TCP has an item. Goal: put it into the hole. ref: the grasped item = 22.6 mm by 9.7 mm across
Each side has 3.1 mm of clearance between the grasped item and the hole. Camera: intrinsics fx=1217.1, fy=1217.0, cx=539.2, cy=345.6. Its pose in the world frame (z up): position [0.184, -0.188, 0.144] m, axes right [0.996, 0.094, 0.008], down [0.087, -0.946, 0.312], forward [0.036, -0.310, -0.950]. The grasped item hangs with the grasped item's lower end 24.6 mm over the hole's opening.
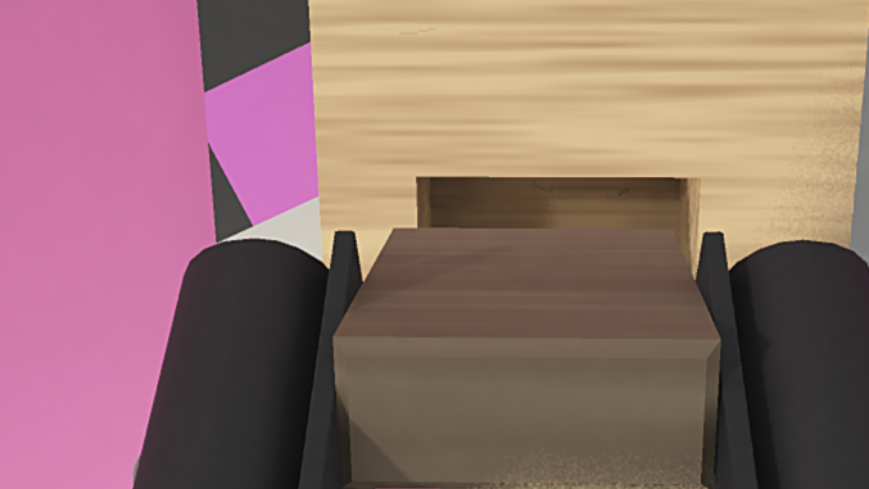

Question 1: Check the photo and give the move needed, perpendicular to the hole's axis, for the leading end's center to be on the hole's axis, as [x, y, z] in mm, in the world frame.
[2.9, -3.3, 0.0]

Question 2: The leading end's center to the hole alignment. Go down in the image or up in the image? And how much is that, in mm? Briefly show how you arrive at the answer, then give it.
Leading end at [533, 283], hole at [557, 253]
Gap along the axis ≈ 24.6 mm
Pushed straight in, it lands at [532, 219]
Its miss has a component of 33.5 px up in the image
Scale that way ≈ 9.53 px/mm
Offset = 33.5 / 9.53 = 3.5 mm
Answer: Down, 3.5 mm

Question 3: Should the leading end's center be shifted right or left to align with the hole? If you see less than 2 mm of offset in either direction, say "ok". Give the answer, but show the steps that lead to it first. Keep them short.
Leading end at [533, 283], hole at [557, 253]
Gap along the axis ≈ 24.6 mm
Pushed straight in, it lands at [532, 219]
Its miss has a component of 25.4 px left
Scale that way ≈ 9.75 px/mm
Offset = 25.4 / 9.75 = 2.6 mm
Answer: Right

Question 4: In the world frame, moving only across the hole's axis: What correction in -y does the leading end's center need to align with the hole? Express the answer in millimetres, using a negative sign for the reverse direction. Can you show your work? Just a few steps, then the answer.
Move right ≈ 2.6 mm, along [1.00, 0.09, 0.00]
Move down in the image ≈ 3.5 mm, along [0.09, -1.00, 0.00]
y: 2.6 × 0.09 + 3.5 × -1.0 = -3.3 mm
Answer: 3.3

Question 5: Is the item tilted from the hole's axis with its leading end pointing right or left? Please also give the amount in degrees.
Right, 1°

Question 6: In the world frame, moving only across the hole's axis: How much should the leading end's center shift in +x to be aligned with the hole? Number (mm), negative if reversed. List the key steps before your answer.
Move right ≈ 2.6 mm, along [1.00, 0.09, 0.00]
Move down in the image ≈ 3.5 mm, along [0.09, -1.00, 0.00]
x: 2.6 × 1.0 + 3.5 × 0.09 = 2.9 mm
Answer: 2.9

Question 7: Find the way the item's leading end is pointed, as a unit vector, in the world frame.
[0.02, 0.00, -1.00]

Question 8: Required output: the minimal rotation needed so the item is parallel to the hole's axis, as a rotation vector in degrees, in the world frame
[0, 1, 0]

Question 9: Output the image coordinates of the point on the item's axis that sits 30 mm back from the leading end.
[526, 415]

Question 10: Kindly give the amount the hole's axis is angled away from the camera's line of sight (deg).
14°

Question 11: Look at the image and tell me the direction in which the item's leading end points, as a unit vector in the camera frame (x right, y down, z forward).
[0.01, -0.31, 0.95]

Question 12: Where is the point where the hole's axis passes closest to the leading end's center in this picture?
[564, 323]
